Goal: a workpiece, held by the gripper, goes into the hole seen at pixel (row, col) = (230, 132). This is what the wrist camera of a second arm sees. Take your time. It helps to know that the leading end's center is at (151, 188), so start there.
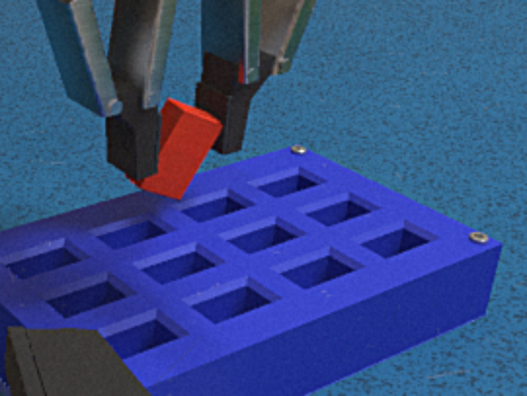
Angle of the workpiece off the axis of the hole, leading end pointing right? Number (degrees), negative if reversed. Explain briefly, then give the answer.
Leading end at (151, 188)
30 mm back along its center line: (195, 113)
If it were straight, that would be at (157, 108)
The difference has a component of 38.1 px right
At about 3.02 px/mm, that's 38.1 / 3.02 = 12.6 mm
Its rear end leans asin(12.6 / 30) = 25° that way, so its leading end points left
Answer: -25
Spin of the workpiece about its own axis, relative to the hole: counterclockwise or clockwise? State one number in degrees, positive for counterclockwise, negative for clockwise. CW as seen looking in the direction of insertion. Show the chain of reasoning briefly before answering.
Across its leading end, its midline runs from (144, 182) to (158, 194)
Matched to the hole, that would run from (144, 182) to (158, 194)
So it's rolled about 0°
Answer: 0
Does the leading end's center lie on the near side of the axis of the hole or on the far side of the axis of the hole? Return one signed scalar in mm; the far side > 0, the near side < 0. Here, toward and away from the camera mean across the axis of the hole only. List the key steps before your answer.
Leading end at (151, 188), hole at (132, 230)
Gap along the axis ≈ 11.5 mm
Pushed straight in, it lands at (149, 217)
Its miss has a component of 13.9 px to the far side
Scale that way ≈ 1.39 px/mm
Offset = 13.9 / 1.39 = 10.0 mm
Answer: 10.0
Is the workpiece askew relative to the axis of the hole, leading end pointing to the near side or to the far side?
Near side
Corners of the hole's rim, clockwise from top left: (95, 231), (149, 215), (170, 228), (115, 246)
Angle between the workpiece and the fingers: 28 deg
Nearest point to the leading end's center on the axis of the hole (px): (134, 200)
